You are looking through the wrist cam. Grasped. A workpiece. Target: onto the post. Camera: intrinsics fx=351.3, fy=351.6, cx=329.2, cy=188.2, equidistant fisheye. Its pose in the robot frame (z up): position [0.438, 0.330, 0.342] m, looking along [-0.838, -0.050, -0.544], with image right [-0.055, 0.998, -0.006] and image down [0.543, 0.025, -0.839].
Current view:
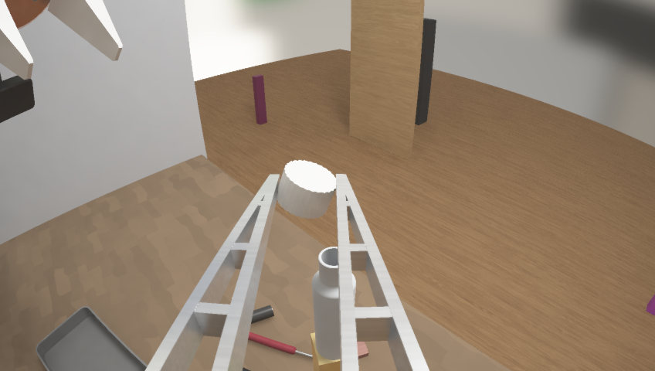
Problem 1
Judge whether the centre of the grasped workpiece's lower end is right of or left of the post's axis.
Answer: left
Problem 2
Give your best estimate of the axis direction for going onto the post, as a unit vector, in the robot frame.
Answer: [0.00, 0.00, -1.00]
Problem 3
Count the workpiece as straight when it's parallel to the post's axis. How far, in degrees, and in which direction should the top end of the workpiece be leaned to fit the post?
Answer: 20° to the left
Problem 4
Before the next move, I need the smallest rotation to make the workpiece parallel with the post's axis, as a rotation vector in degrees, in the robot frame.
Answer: [20, 1, 0]
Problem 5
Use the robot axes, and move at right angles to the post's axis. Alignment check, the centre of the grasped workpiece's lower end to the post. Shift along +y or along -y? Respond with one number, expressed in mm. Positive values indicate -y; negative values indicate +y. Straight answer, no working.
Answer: -13.2
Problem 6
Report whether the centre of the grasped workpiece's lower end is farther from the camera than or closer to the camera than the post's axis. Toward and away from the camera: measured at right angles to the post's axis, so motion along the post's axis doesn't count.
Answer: closer
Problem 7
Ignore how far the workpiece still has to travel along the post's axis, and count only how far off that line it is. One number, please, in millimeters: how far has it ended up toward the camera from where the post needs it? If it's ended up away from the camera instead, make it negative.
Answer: +11.5 mm
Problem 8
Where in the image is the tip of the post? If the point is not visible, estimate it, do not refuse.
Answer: [333, 256]
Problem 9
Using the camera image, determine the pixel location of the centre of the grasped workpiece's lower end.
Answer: [301, 201]
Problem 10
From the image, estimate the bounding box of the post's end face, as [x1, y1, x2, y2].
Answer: [318, 246, 349, 267]
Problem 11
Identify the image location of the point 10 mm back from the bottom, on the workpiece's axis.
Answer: [308, 182]
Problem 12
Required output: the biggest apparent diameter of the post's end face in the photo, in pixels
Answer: 31
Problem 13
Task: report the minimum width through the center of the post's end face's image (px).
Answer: 21
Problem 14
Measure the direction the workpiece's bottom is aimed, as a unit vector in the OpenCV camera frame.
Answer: [-0.33, 0.79, 0.51]
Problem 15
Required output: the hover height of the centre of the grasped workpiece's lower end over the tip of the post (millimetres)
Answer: 44.5
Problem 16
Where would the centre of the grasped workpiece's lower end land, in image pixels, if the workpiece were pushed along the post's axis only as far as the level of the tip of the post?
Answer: [306, 273]
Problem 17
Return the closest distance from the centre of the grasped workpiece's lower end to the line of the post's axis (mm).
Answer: 18.5
